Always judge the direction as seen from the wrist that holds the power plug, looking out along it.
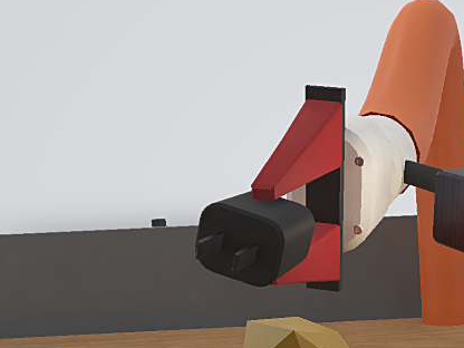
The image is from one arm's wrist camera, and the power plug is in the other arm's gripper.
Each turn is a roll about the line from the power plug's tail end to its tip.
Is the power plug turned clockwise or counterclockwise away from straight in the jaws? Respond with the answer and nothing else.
Counterclockwise
